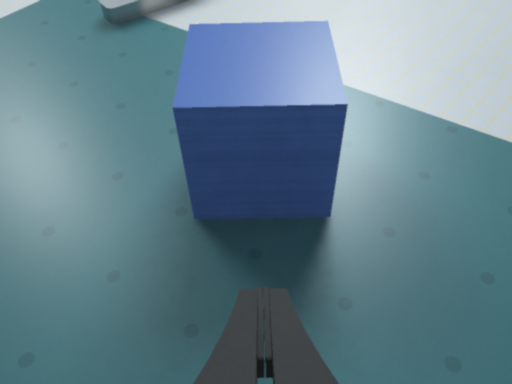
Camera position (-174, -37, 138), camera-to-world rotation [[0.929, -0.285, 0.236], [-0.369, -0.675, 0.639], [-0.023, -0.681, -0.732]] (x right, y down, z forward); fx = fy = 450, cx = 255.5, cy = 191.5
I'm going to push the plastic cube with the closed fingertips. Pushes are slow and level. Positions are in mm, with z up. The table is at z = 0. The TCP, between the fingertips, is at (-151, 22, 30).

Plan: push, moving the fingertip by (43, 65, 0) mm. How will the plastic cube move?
It slides, and turns counterclockwise by about 20° (seen from above).

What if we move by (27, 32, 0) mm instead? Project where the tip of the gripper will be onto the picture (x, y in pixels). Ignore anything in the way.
(301, 188)
